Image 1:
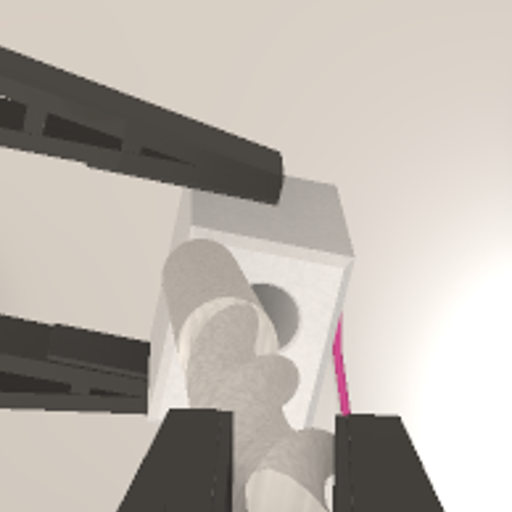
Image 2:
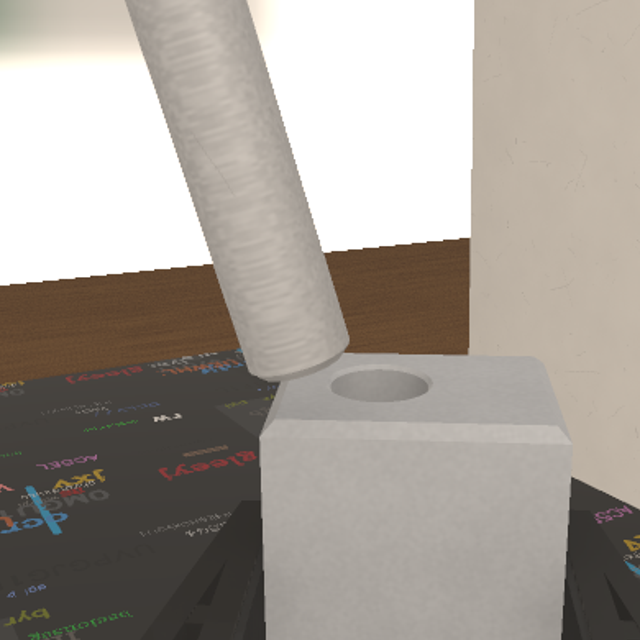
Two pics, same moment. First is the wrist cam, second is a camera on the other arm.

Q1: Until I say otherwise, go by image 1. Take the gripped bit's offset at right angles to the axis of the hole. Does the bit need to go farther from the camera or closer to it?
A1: Farther from the camera, by 10.4 mm.
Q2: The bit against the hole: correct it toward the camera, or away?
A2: away
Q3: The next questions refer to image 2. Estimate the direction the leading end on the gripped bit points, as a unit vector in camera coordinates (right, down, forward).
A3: [0.28, 0.93, 0.25]
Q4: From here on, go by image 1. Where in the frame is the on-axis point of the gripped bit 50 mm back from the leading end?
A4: x=226, y=344
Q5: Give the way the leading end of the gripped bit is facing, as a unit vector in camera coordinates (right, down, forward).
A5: [-0.04, 0.00, 1.00]
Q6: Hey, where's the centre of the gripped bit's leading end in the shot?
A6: x=200, y=276
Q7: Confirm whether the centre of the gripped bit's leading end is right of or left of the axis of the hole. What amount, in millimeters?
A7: Left, 8.3 mm
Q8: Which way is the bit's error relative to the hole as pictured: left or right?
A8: Left
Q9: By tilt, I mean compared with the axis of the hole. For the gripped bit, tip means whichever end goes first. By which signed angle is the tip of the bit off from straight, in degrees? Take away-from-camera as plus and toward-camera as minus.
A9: +15°
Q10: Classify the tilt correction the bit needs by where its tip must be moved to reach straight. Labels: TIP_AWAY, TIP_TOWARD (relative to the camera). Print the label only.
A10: TIP_TOWARD
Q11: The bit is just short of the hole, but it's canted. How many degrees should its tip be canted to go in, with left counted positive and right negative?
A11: -4°
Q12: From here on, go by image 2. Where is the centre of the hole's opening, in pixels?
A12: x=379, y=382
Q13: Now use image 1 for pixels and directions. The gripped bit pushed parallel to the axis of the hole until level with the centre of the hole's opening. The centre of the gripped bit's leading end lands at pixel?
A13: x=200, y=259
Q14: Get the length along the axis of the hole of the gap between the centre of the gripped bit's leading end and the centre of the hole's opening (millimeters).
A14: 6.0 mm
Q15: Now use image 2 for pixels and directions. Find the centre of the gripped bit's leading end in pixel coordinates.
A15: x=302, y=363
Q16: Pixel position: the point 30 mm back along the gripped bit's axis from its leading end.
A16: x=213, y=84
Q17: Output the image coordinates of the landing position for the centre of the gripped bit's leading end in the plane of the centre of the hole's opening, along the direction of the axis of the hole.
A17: x=303, y=416
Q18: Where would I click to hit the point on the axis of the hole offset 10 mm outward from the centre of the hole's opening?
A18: x=379, y=300
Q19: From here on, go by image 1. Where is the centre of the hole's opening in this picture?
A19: x=260, y=320
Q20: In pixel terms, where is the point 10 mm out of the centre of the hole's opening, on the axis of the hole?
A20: x=264, y=351
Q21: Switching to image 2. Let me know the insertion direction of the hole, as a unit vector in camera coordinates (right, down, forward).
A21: [0.01, 0.96, 0.27]
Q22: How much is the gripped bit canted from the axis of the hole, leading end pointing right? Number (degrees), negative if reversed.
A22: 16
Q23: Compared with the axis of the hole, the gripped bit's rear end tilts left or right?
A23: Left
